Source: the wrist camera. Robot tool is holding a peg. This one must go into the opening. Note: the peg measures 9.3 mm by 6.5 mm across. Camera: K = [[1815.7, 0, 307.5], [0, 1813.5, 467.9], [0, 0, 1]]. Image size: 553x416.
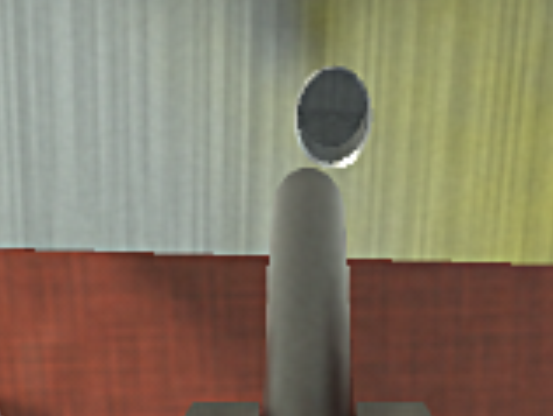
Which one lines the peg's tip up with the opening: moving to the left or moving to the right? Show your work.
Tip at [307, 217], opening at [332, 117]
Gap along the axis ≈ 27.0 mm
Pushed straight in, it lands at [304, 116]
Its miss has a component of 27.9 px to the left
Scale that way ≈ 9.93 px/mm
Offset = 27.9 / 9.93 = 2.8 mm
Answer: Right
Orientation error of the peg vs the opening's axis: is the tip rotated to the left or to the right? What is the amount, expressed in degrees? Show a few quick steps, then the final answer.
Tip at [307, 217]
30 mm back along its center line: [307, 370]
If it were straight, that would be at [312, 372]
The difference has a component of 4.6 px to the left
At about 13.61 px/mm, that's 4.6 / 13.61 = 0.3 mm
Its back end leans asin(0.3 / 30) = 1° that way, so its tip points to the right
Answer: Right, 1 degree
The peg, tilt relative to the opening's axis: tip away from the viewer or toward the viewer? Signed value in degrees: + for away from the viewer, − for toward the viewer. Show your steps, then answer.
Tip at [307, 217]
30 mm back along its center line: [307, 370]
If it were straight, that would be at [312, 372]
The difference has a component of 1.5 px toward the viewer
At about 12.15 px/mm, that's 1.5 / 12.15 = 0.1 mm
Its back end leans asin(0.1 / 30) = 0° that way
Answer: 0
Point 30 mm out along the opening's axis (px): [341, 232]
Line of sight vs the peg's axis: 22 degrees
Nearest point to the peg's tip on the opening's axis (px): [340, 219]
